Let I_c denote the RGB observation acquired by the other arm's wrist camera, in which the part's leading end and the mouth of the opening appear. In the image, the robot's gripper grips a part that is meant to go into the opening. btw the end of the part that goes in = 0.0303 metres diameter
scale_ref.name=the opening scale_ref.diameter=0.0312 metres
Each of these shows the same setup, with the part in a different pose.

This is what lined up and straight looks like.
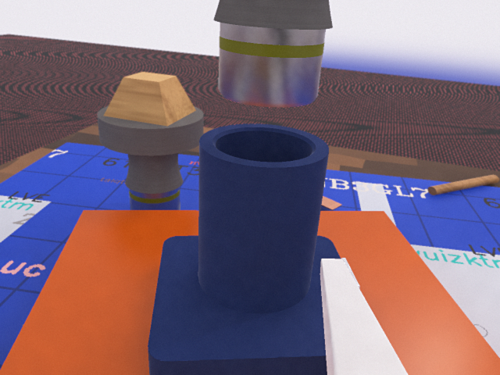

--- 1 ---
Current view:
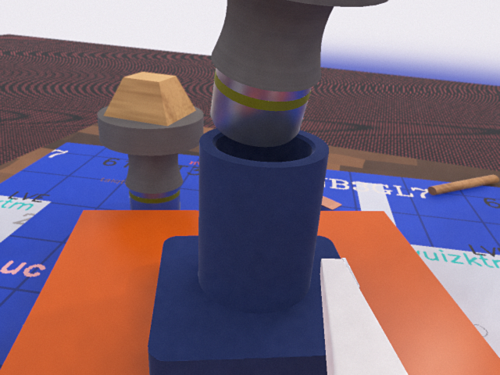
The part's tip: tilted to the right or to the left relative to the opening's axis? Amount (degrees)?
Left, 7 degrees
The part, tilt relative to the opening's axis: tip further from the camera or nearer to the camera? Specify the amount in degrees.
Further, 15 degrees
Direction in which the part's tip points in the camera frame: [-0.16, 0.75, 0.64]

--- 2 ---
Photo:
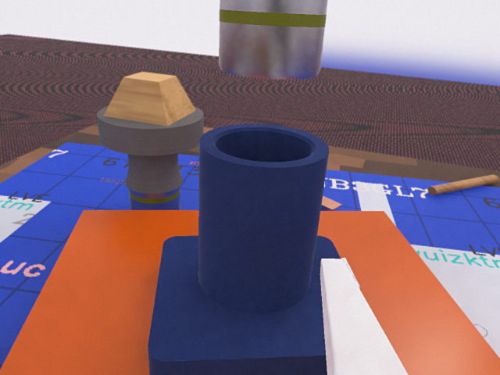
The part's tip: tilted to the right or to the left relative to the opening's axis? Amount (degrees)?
Right, 1 degree
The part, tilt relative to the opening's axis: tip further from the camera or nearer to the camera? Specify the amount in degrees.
Nearer, 2 degrees
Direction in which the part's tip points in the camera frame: [-0.05, 0.92, 0.39]

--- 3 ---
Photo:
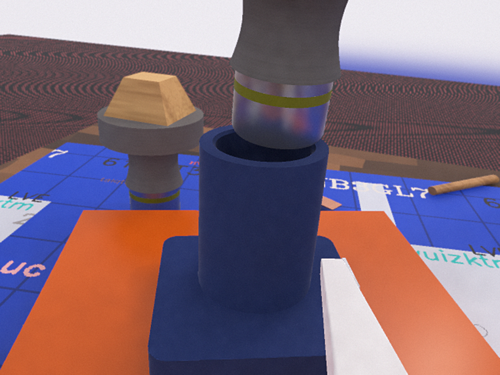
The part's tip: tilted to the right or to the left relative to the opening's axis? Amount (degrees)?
Left, 2 degrees
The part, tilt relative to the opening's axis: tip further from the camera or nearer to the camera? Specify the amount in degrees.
Further, 6 degrees
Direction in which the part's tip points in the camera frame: [-0.09, 0.85, 0.52]

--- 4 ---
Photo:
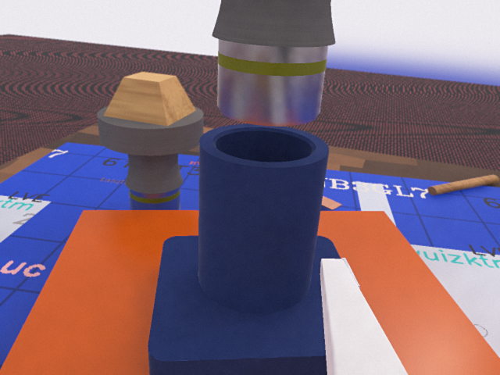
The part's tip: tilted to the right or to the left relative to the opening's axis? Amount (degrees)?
0 degrees
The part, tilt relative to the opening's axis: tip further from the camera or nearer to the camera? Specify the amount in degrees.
Further, 1 degree
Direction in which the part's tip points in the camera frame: [-0.05, 0.90, 0.43]

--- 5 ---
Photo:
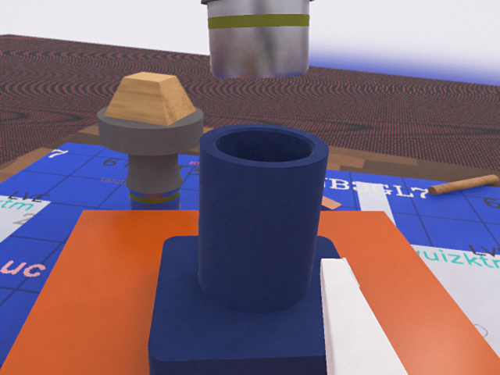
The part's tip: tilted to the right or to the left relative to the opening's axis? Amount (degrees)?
Right, 5 degrees
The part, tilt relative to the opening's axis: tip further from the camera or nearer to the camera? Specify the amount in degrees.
Nearer, 6 degrees
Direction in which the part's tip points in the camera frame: [0.03, 0.95, 0.33]

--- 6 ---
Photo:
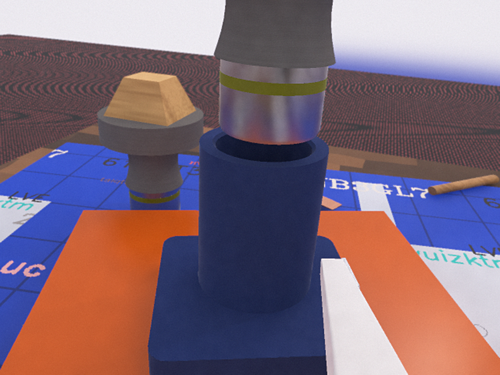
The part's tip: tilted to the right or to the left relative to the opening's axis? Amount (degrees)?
0 degrees
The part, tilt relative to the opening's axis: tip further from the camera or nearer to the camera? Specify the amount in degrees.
0 degrees
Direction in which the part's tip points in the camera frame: [-0.06, 0.90, 0.42]

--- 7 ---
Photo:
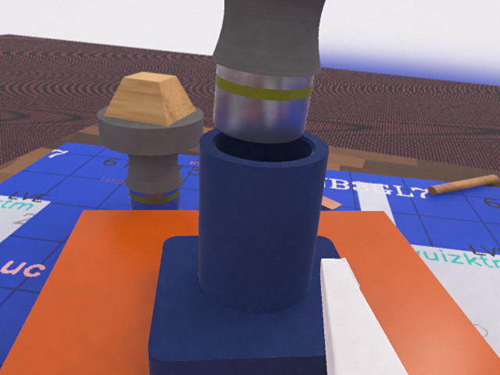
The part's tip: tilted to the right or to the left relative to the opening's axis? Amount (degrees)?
Left, 3 degrees
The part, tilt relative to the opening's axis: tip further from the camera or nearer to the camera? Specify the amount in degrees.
Further, 2 degrees
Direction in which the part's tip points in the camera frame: [-0.10, 0.89, 0.45]
